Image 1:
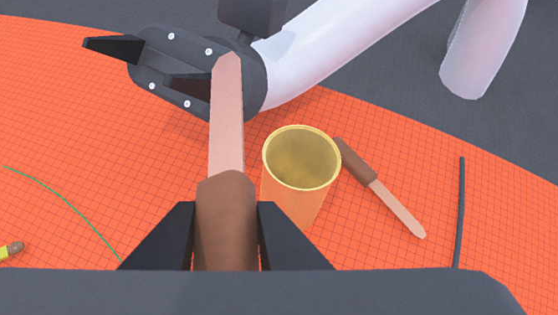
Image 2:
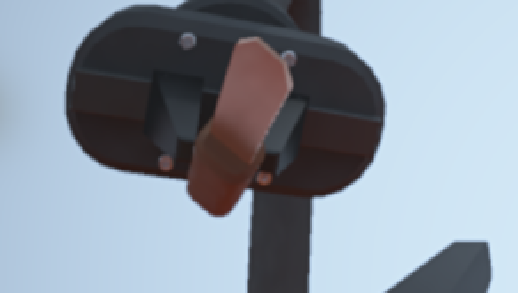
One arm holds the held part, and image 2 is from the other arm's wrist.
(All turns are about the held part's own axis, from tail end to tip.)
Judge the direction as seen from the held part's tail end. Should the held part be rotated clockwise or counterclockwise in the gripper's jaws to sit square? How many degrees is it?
clockwise, 31°
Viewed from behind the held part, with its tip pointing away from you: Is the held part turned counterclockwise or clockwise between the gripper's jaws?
counterclockwise
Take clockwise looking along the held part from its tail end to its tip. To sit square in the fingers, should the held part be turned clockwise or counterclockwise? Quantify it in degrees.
clockwise, 31°
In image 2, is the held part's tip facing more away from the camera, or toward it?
toward
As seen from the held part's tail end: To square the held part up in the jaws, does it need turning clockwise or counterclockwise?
clockwise
